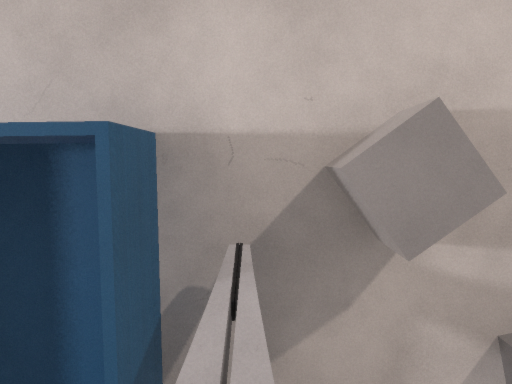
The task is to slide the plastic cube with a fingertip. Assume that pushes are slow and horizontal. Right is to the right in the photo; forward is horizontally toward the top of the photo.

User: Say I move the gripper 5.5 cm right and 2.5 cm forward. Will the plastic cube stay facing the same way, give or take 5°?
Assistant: Yes.

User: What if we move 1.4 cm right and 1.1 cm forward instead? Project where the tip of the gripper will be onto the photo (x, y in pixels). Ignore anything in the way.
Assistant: [275, 223]
